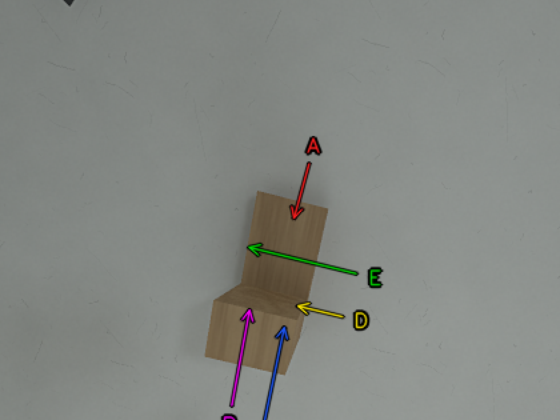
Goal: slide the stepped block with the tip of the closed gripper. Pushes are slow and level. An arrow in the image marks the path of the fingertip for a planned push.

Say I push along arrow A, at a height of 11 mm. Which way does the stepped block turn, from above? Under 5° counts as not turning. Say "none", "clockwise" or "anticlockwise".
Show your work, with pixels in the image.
The push goes from (309, 163) to (294, 218).
In the image, it goes mostly down.
The center of mass is at (270, 297). Projected to the push's height, it's at (274, 293).
The push's line passes through the center of mass.
Pushing down, through the center of mass, slides it with almost no turn.
Answer: none
